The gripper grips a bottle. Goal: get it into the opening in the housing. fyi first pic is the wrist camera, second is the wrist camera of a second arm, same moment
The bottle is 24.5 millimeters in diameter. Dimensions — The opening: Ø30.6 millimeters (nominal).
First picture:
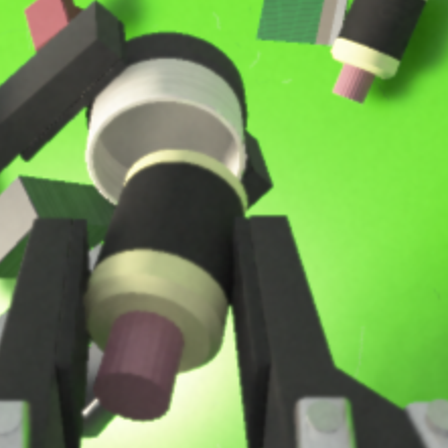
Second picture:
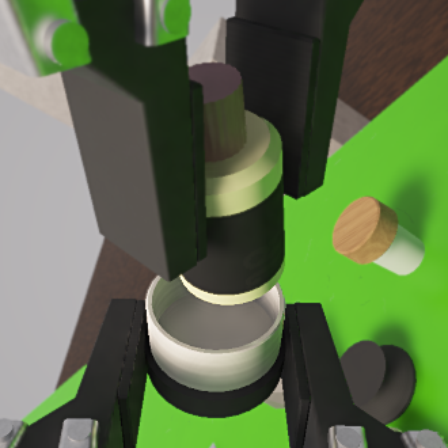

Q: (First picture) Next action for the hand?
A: Swing the bottle's back end 11 degrees right, pivoting on its leading end. Move the bottle 4.3 mm left. Then guide it straight in.
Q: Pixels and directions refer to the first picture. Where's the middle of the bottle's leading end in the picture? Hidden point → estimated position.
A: x=186, y=192
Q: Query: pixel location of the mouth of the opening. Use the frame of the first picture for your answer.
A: x=165, y=161
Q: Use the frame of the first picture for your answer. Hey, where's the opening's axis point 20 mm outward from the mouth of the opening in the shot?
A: x=164, y=228
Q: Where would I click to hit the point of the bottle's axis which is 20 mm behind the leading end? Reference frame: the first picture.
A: x=167, y=264
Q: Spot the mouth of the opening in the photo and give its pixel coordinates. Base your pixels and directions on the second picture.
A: x=215, y=298
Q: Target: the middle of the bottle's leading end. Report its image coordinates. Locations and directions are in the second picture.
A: x=232, y=265
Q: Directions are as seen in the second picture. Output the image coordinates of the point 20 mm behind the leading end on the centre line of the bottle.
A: x=222, y=204
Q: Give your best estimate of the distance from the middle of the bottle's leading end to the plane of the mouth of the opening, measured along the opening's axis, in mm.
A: 8.6
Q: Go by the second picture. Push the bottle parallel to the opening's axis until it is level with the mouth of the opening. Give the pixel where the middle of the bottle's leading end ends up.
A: x=230, y=291
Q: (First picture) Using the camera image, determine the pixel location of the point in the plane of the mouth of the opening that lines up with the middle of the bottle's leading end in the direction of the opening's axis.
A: x=186, y=165
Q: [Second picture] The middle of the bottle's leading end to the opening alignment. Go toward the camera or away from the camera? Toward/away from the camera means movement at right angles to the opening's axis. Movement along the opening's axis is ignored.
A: toward
